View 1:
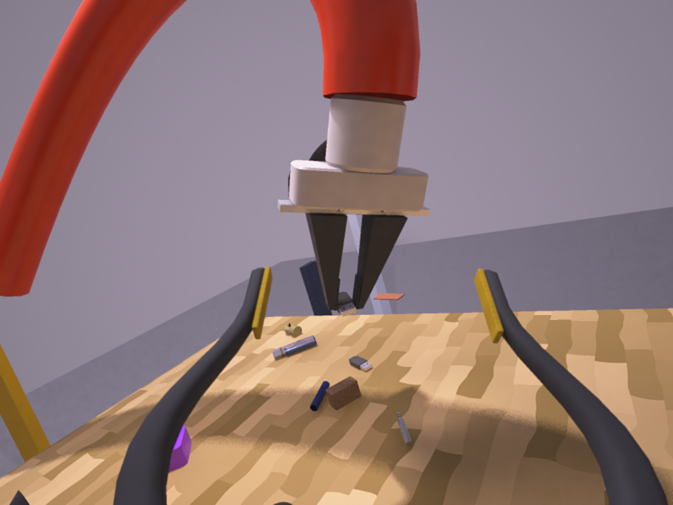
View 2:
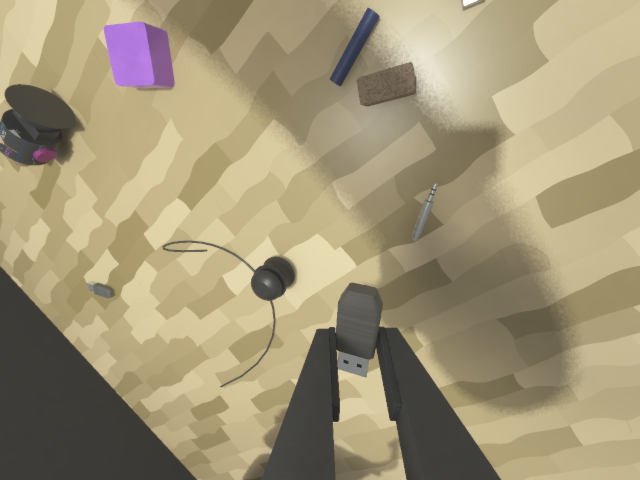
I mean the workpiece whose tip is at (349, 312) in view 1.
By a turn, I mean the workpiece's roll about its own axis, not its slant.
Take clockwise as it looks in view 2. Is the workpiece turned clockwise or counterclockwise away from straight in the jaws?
clockwise
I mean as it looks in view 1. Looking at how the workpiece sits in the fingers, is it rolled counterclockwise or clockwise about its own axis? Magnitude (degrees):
counterclockwise, 18.8°
